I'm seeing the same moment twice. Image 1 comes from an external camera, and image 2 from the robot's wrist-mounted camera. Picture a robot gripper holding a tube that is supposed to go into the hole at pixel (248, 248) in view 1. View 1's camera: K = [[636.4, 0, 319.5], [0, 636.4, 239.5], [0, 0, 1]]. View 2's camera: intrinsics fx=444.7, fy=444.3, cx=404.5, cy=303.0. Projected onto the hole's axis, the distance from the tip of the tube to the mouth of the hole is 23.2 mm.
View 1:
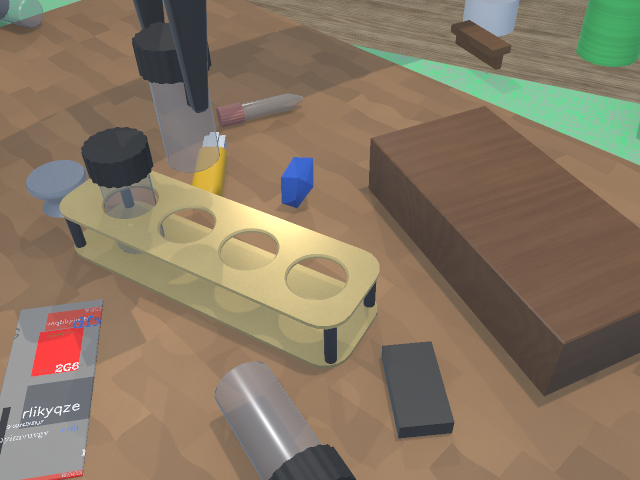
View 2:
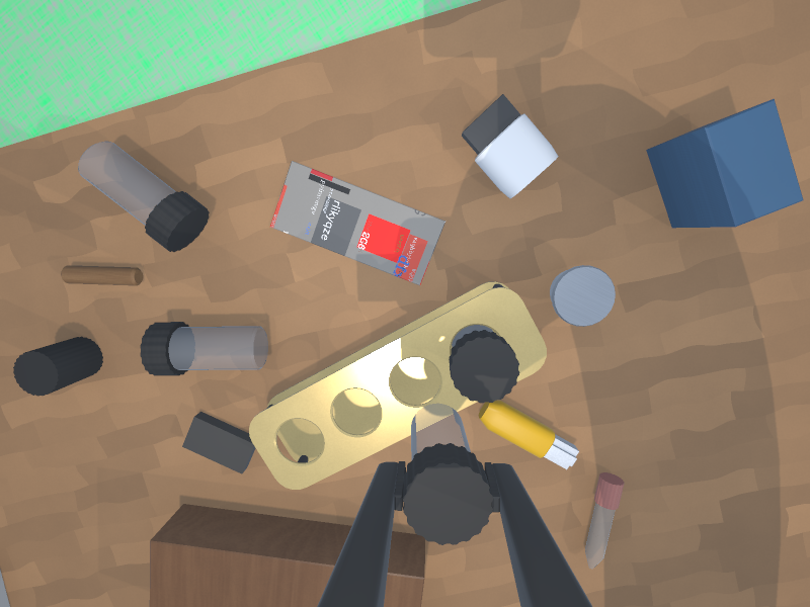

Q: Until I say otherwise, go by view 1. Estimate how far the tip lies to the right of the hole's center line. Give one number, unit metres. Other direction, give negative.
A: -0.0161
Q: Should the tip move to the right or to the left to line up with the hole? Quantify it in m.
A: 0.0161 m right
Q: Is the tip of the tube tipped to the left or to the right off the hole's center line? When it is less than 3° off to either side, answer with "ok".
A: ok
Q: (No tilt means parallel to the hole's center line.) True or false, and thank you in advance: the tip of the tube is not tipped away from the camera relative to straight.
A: True
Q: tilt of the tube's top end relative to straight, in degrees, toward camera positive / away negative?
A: -2.6°
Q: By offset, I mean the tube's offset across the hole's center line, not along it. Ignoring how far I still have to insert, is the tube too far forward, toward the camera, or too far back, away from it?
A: It's too far back.
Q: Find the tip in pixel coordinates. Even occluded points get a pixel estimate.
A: [194, 159]
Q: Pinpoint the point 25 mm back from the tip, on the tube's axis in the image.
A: [183, 106]
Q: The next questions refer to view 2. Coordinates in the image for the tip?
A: [436, 427]
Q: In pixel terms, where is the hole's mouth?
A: [356, 412]
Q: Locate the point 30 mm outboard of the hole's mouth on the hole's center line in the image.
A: [344, 442]
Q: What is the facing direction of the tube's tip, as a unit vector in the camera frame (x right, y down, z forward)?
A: [0.01, -0.16, 0.99]
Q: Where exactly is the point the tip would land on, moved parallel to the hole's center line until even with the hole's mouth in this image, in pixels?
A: [436, 405]
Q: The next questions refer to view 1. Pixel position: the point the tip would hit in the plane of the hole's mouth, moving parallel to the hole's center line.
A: [202, 202]
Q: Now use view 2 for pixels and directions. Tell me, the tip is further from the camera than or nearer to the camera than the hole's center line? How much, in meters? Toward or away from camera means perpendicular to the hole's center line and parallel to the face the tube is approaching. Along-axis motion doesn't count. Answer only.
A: 0.0115 m nearer
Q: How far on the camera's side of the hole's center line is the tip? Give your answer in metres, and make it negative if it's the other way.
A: +0.0115
